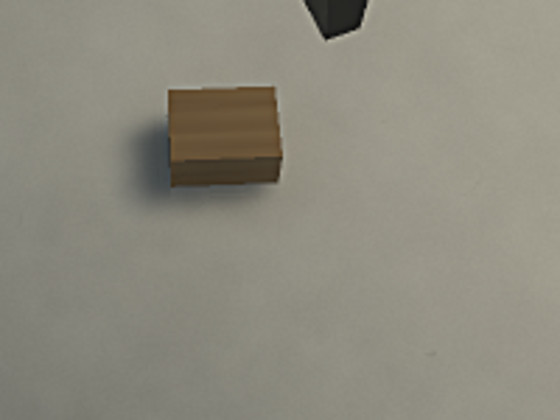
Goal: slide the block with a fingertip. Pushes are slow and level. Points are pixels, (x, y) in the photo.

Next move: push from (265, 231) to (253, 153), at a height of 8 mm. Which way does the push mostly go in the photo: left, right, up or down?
up

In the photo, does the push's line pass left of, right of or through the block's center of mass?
Right of it

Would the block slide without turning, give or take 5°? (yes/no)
no
